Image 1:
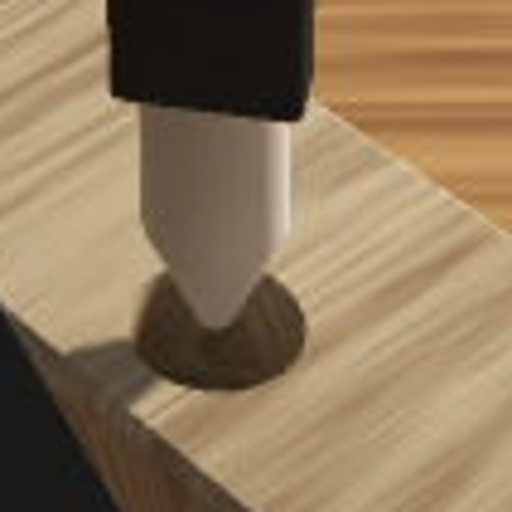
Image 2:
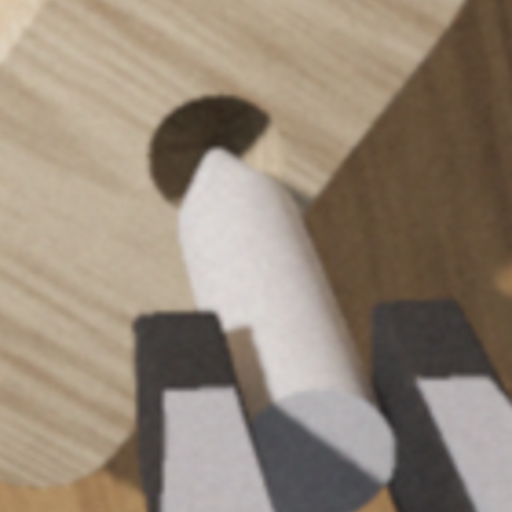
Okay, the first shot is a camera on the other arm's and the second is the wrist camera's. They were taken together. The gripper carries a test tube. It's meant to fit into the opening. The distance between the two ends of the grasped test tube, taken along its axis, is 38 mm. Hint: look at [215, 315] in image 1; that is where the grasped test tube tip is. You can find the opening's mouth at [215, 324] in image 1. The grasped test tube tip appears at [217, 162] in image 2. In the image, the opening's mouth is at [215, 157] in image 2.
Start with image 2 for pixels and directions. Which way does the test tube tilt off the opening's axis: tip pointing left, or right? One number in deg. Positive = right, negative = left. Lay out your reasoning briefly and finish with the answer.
Tip at [217, 162]
30 mm back along its center line: [290, 380]
If it were straight, that would be at [289, 380]
The difference has a component of 1.2 px right
At about 12.64 px/mm, that's 1.2 / 12.64 = 0.1 mm
Its back end leans asin(0.1 / 30) = 0° that way
=> 0
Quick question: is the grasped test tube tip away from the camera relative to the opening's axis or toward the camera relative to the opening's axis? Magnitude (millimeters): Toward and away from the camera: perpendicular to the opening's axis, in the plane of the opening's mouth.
0.0 mm
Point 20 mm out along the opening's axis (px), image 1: [214, 131]
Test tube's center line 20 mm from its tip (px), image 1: [214, 121]
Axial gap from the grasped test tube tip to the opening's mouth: 1.0 mm
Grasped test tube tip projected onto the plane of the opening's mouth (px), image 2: [215, 157]
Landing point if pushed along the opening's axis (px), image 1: [215, 324]
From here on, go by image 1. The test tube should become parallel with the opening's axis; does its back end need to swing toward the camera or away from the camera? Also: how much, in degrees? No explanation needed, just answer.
0°
